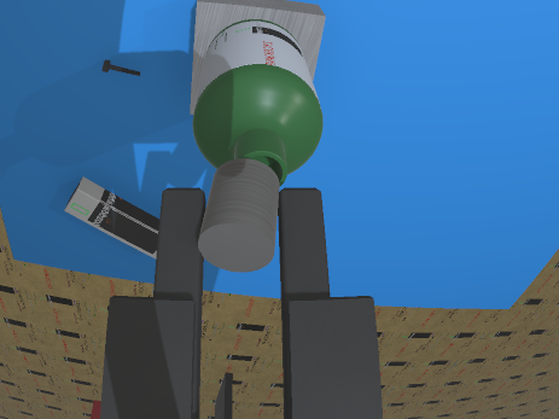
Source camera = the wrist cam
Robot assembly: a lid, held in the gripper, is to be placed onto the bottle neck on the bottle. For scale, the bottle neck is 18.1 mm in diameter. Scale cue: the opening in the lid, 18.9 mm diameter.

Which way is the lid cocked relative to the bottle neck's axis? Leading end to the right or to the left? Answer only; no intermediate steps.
Right
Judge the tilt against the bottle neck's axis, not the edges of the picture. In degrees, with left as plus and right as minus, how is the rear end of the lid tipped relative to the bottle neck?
+7°
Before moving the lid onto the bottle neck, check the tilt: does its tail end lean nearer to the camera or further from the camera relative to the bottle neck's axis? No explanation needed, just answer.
Further
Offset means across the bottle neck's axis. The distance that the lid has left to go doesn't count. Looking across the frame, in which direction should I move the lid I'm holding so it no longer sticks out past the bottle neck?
To the right.
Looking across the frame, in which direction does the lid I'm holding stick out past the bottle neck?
To the left.
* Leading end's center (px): (246, 183)
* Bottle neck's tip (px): (260, 173)
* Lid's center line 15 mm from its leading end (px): (241, 217)
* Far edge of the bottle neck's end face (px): (261, 194)
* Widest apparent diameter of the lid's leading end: 66 px
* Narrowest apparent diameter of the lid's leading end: 49 px
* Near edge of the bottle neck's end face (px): (260, 151)
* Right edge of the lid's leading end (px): (279, 185)
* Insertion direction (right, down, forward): [0.00, -0.61, 0.79]
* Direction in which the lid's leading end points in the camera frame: [0.11, -0.66, 0.74]
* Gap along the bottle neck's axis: 5.6 mm
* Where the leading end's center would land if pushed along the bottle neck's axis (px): (246, 173)
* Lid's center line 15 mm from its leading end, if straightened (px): (246, 214)
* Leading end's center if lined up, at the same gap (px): (261, 183)
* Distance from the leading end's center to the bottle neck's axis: 4.9 mm
